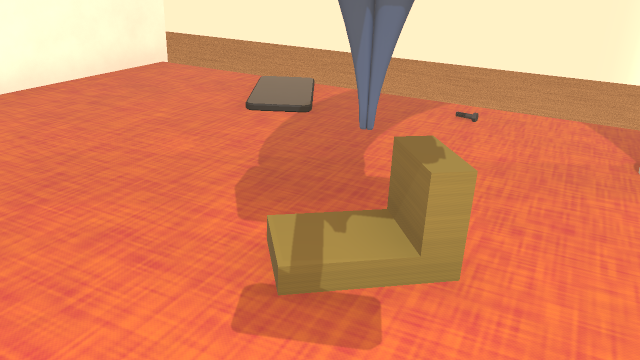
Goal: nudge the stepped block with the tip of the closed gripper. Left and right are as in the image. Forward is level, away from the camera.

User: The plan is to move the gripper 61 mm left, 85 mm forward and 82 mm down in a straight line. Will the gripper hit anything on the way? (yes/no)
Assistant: no
